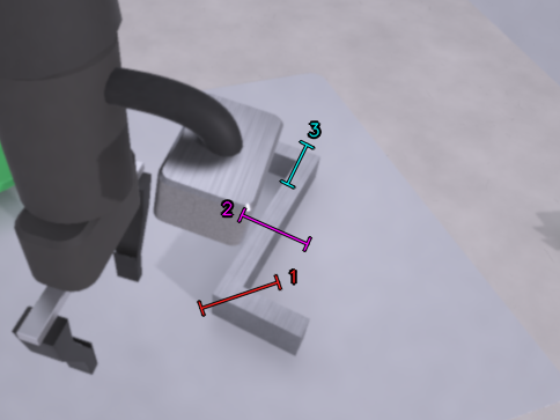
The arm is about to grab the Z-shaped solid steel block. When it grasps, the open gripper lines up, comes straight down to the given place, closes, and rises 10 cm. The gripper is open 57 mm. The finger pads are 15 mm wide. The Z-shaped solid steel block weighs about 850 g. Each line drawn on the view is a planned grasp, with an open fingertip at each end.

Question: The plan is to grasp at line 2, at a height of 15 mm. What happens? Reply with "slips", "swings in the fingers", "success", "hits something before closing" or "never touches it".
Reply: success
